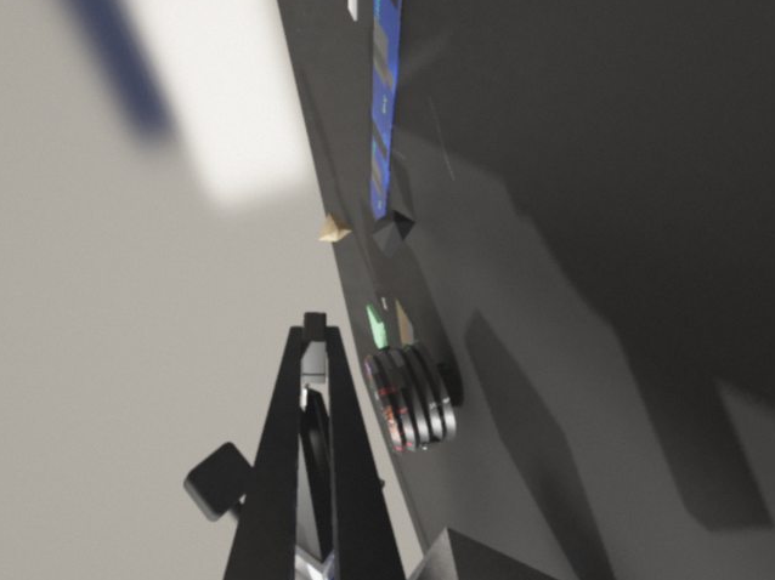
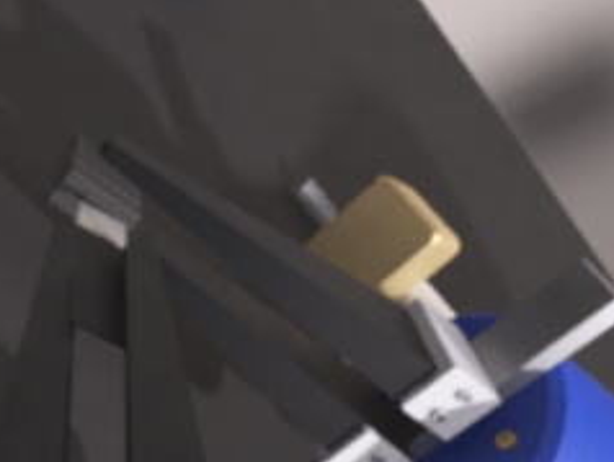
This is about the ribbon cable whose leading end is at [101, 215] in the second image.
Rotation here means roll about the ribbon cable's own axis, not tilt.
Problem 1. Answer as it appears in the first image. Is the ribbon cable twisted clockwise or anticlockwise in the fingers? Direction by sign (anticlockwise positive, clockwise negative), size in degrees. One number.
29
